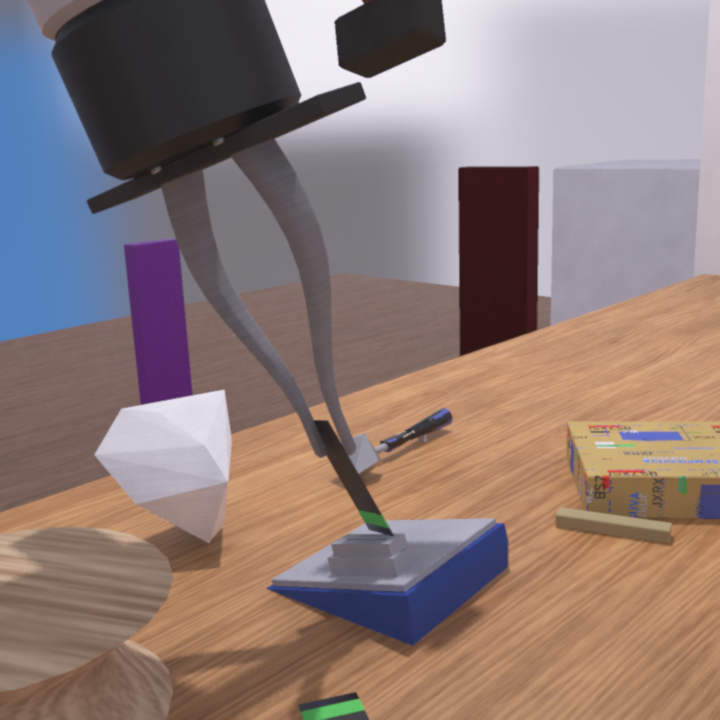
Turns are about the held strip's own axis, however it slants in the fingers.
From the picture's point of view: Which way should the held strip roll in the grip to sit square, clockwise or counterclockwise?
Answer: counterclockwise
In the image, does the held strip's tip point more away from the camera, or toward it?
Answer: away
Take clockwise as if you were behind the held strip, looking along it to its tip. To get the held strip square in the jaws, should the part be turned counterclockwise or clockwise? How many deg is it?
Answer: 22° counterclockwise
